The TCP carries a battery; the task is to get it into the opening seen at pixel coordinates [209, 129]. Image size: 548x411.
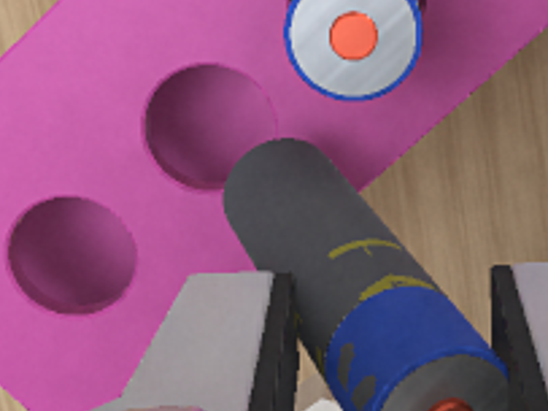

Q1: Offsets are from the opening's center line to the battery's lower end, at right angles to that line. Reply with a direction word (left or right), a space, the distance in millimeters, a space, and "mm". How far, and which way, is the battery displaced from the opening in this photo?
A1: right 10.6 mm

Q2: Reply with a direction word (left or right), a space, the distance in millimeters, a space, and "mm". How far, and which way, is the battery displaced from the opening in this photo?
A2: right 10.6 mm

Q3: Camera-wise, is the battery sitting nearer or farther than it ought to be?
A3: farther

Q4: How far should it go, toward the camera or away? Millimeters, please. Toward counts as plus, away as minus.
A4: +1.9 mm

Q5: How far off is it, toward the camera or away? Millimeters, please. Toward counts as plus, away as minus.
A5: -1.9 mm

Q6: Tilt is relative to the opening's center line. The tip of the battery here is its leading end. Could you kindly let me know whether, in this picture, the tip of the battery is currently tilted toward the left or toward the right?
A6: The tip is tilted toward the left.

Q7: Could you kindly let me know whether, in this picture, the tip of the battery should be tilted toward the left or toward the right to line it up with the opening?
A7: The tip should be tilted toward the right.
